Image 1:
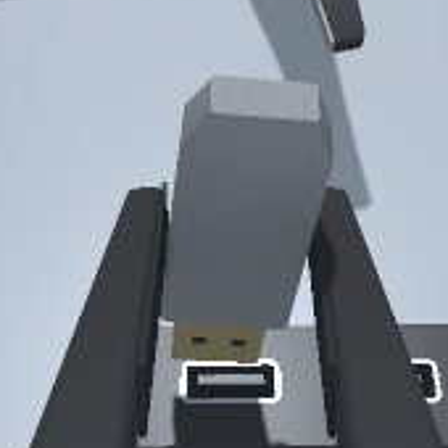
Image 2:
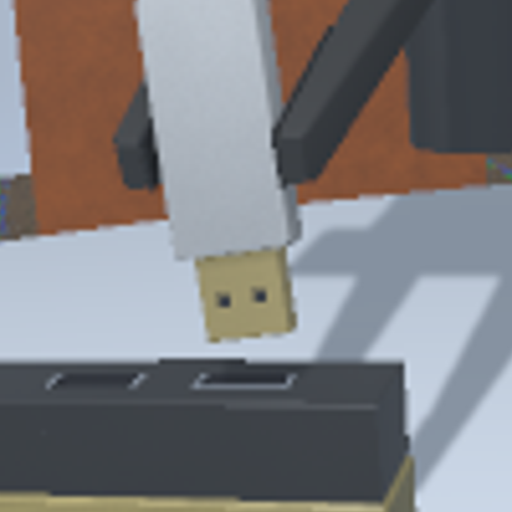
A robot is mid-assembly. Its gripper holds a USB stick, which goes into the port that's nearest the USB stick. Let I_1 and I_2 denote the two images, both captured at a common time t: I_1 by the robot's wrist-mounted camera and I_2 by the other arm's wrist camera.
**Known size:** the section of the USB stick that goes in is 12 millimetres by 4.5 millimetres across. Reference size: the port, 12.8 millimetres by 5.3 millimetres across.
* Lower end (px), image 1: (214, 346)
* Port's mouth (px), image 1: (230, 381)
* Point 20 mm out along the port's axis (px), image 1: (230, 290)
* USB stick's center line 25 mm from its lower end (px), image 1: (235, 246)
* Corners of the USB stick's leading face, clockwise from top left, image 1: (172, 328), (257, 334), (257, 365), (171, 359)
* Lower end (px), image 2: (253, 335)
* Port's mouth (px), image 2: (243, 380)
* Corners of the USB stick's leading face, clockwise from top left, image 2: (207, 343), (217, 337), (298, 328), (289, 333)
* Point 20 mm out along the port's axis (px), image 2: (231, 242)
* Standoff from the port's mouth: 6.9 mm
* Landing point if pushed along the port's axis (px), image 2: (257, 382)
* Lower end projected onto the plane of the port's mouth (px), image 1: (215, 376)
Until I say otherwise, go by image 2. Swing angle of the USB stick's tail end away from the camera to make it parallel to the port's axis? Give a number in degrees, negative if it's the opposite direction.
-9
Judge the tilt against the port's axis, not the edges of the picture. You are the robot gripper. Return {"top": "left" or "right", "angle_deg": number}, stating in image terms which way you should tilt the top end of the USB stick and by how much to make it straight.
{"top": "right", "angle_deg": 4}
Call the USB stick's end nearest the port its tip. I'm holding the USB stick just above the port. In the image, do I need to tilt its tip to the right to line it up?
No
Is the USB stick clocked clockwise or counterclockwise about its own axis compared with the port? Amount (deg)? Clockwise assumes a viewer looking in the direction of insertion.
0 deg
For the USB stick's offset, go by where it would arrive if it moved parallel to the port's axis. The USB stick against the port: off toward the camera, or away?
toward the camera
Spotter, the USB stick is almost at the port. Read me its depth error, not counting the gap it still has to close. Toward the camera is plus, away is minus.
+1.4 mm
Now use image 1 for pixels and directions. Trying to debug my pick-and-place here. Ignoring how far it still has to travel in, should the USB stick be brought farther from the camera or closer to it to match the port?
Closer
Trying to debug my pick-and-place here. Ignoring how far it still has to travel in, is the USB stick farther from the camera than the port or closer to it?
Farther
